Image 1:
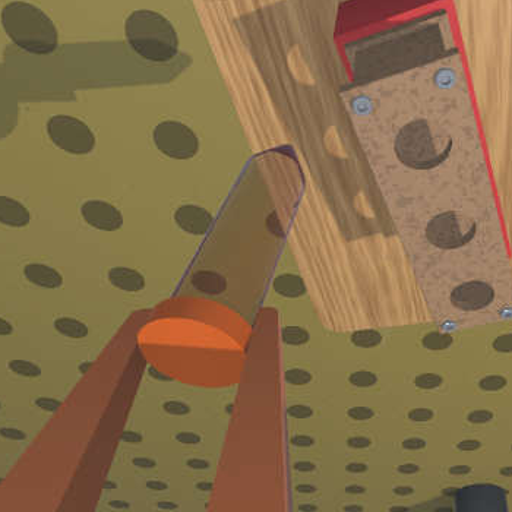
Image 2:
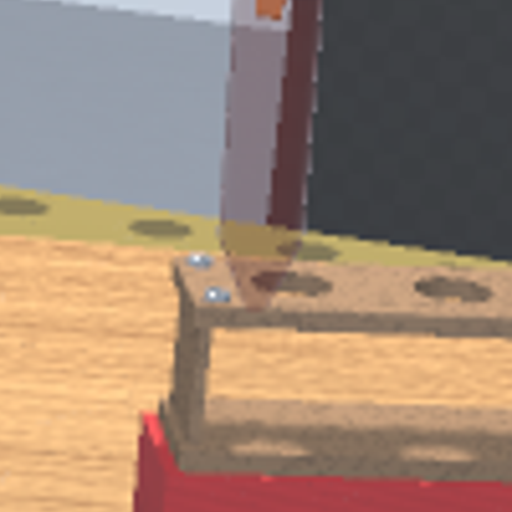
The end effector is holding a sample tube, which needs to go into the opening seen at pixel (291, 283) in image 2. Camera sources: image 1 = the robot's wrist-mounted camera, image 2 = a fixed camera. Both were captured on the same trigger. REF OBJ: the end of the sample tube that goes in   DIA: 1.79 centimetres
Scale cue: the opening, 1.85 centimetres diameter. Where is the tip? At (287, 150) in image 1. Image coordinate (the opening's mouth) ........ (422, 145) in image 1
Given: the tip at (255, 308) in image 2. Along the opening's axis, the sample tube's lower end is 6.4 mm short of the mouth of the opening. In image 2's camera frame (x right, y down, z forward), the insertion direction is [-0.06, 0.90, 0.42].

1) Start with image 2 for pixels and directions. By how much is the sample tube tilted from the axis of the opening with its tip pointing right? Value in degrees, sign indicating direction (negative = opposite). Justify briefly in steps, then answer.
Tip at (255, 308)
50 mm back along its center line: (272, 84)
If it were straight, that would be at (281, 78)
The difference has a component of 8.1 px left
At about 4.85 px/mm, that's 8.1 / 4.85 = 1.7 mm
Its back end leans asin(1.7 / 50) = 2° that way, so its tip points right
Answer: 2
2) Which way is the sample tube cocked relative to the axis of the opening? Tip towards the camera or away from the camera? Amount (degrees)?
6 degrees away
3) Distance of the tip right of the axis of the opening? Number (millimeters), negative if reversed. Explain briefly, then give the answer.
Tip at (255, 308), opening at (291, 283)
Gap along the axis ≈ 6.4 mm
Pushed straight in, it lands at (252, 336)
Its miss has a component of 33.2 px left
Scale that way ≈ 4.53 px/mm
Offset = 33.2 / 4.53 = 7.3 mm
Answer: -7.3
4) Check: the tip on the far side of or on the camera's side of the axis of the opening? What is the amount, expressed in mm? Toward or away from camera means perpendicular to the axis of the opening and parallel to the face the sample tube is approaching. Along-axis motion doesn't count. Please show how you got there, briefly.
Image 2: tip at (255, 308), opening at (291, 283)
Image 1: tip at (287, 150), opening at (422, 145)
Let g be the gap along the axis, d the offset away from image 2's camera, and s the offset to the right in image 2
s ≈ -7.3 mm
In image 2 it looks -6.0 mm out along the axis: 0.96 g + 0.29 d = -6.0
In image 1 it looks -41.1 mm across the axis (right is positive): 1.0 d - 0.05 s = -41.1
Solving: g = 6.3 mm, d = -41.5 mm
Answer: 41.5 mm to the camera's side
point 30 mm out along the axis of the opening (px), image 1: (430, 202)
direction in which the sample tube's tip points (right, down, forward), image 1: [0.10, -0.65, 0.75]
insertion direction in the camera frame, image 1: [-0.01, -0.67, 0.74]
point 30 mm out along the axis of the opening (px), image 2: (306, 155)
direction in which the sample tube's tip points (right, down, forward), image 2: [-0.02, 0.86, 0.51]
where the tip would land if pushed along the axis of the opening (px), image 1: (290, 139)
